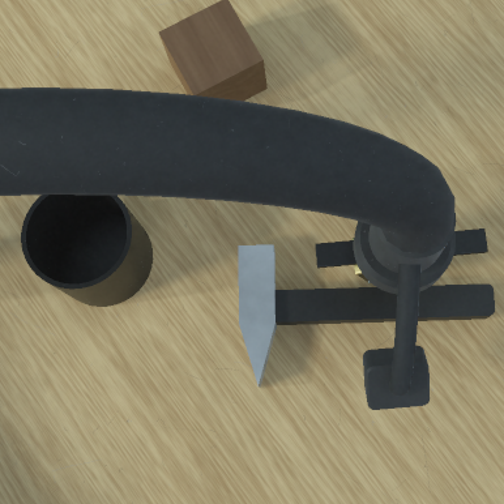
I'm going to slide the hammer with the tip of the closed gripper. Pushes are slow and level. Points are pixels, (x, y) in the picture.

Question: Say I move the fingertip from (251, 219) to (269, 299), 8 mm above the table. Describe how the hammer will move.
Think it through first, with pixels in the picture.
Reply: In the picture, it goes mostly down.
The center of mass is at (269, 303).
The push's line passes through the center of mass.
Pushing down, through the center of mass, slides it with almost no turn.
Answer: It slides along with almost no turn.
